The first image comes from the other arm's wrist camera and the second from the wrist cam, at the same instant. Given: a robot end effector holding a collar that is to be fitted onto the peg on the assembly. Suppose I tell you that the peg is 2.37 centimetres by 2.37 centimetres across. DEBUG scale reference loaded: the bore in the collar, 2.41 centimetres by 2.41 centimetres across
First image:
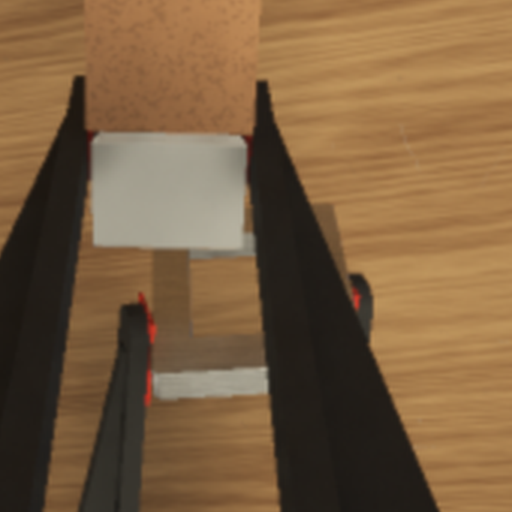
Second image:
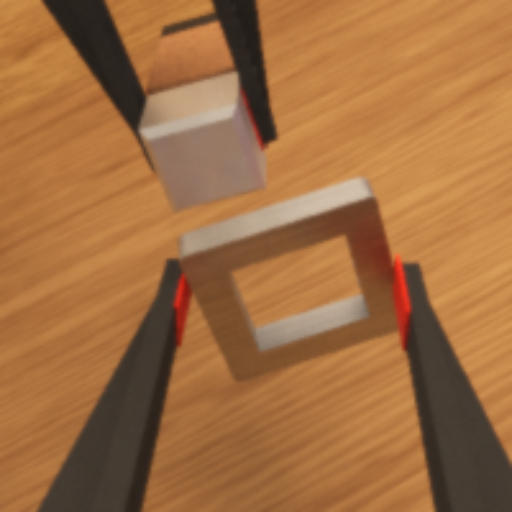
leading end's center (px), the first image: (249, 280)
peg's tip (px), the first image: (168, 209)
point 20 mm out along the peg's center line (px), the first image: (166, 303)
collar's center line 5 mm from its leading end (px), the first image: (251, 298)
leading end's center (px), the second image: (295, 273)
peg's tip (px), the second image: (203, 164)
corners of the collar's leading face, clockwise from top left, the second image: (174, 235), (366, 173), (399, 305), (232, 360)
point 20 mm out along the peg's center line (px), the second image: (198, 212)
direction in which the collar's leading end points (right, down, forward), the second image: [-0.18, -0.54, 0.82]
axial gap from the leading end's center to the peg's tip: 27.9 mm
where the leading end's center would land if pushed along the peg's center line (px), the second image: (289, 200)
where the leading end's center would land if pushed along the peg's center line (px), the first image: (256, 159)

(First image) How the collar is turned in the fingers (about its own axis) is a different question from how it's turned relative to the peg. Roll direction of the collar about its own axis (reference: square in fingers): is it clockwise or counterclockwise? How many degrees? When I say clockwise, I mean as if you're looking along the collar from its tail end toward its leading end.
counterclockwise, 15°

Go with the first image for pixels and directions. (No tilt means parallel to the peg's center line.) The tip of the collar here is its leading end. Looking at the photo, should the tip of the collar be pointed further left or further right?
It should be pointed further right.

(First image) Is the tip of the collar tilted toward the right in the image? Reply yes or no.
no

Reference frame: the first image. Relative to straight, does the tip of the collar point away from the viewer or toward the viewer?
toward

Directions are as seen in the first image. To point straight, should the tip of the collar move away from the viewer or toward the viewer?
away

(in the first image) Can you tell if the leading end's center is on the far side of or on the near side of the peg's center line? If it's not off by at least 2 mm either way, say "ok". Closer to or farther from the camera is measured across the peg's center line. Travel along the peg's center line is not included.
far side

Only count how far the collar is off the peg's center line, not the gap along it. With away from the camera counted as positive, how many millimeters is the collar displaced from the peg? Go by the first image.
16.3 mm

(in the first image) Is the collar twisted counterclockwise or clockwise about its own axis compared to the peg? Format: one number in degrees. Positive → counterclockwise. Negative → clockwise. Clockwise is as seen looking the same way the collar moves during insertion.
0

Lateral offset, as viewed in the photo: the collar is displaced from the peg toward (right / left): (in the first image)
Right

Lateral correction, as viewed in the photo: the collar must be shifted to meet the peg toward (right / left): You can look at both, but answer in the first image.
Left
